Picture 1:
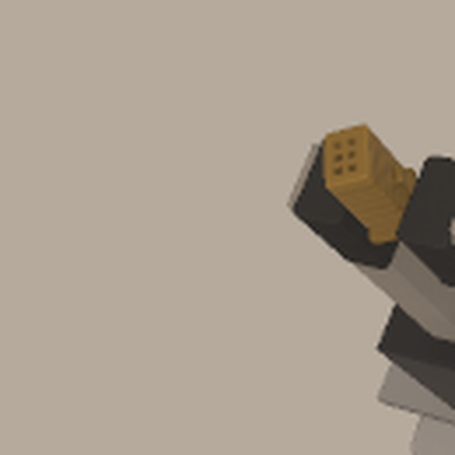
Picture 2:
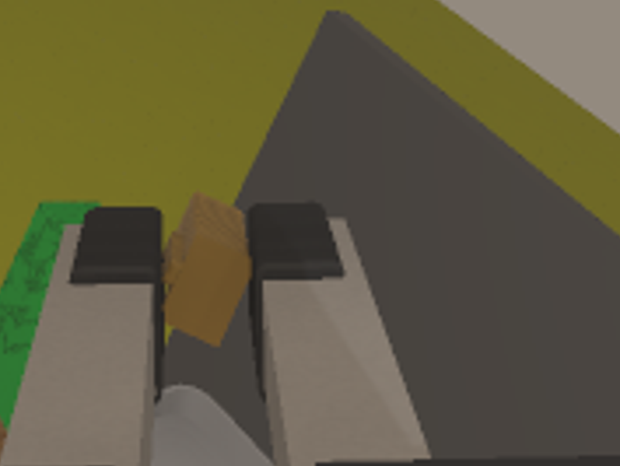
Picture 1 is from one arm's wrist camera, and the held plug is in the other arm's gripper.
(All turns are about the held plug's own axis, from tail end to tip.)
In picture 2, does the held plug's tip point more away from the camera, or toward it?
Away

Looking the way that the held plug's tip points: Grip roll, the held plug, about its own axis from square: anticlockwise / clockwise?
Clockwise

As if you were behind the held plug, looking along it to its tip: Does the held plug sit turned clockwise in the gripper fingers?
Yes

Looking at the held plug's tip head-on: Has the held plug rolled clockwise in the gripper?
No
